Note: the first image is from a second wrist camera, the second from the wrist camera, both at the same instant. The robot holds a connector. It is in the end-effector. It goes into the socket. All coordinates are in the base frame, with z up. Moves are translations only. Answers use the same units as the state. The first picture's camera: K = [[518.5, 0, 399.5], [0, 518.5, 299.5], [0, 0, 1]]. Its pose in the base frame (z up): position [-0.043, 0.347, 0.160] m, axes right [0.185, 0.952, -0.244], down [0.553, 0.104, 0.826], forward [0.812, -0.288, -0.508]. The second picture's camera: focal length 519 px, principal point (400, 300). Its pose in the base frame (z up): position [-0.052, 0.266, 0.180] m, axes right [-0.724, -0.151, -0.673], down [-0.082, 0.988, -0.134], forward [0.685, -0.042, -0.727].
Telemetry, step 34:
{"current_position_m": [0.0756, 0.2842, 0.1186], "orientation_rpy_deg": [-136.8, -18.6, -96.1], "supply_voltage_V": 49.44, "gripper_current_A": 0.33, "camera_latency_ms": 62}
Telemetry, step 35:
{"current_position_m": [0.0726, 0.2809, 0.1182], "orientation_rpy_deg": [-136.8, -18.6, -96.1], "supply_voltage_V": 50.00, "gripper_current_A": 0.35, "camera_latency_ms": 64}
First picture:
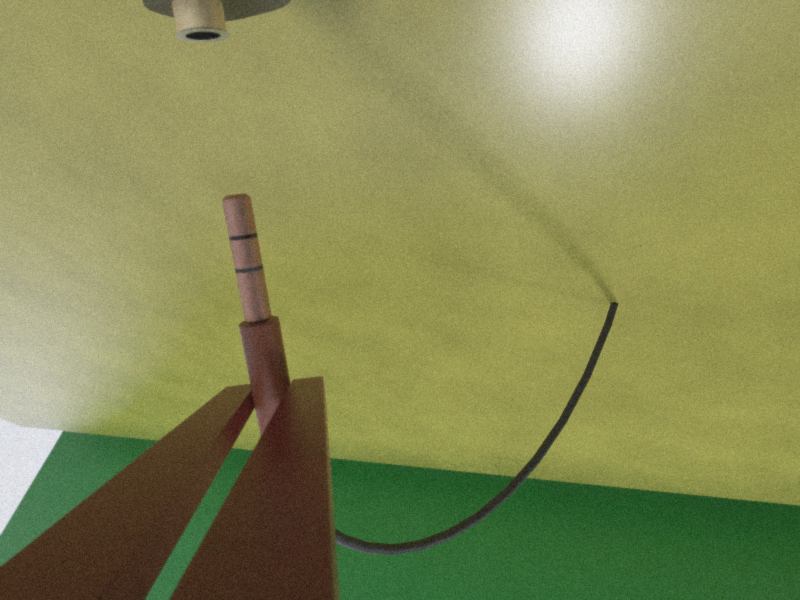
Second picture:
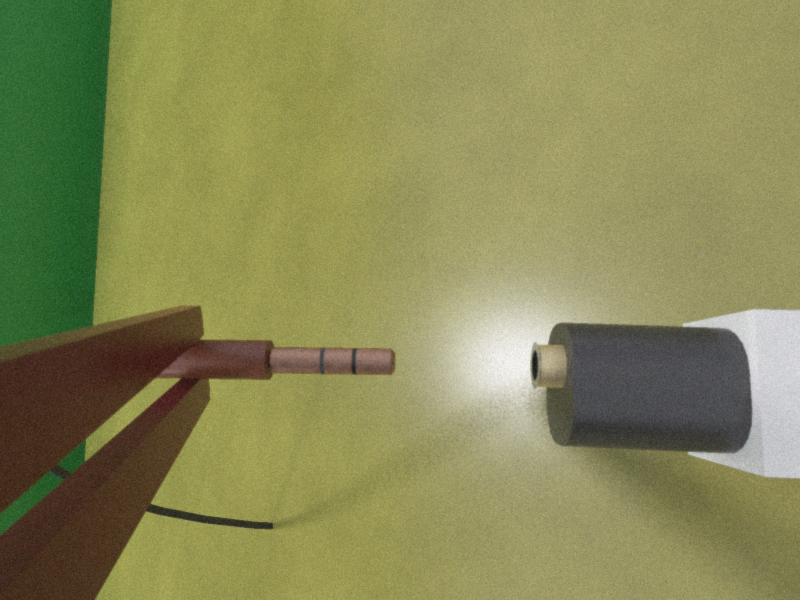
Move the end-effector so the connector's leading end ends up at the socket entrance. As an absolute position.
[0.0472, 0.2766, 0.0980]

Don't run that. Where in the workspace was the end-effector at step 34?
[0.0756, 0.2842, 0.1186]
